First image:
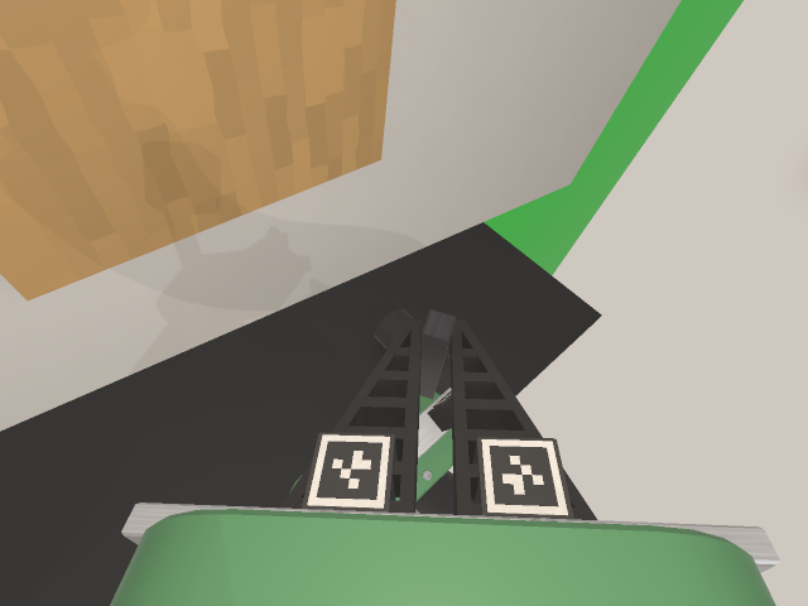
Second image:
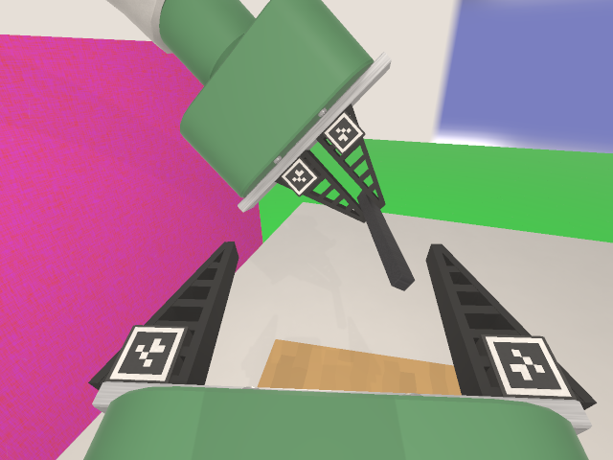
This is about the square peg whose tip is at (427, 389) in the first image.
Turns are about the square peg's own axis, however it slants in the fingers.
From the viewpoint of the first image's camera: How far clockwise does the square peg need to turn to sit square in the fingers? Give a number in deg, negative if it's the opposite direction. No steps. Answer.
-16

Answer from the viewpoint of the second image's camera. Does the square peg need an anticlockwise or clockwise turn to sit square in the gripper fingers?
Clockwise
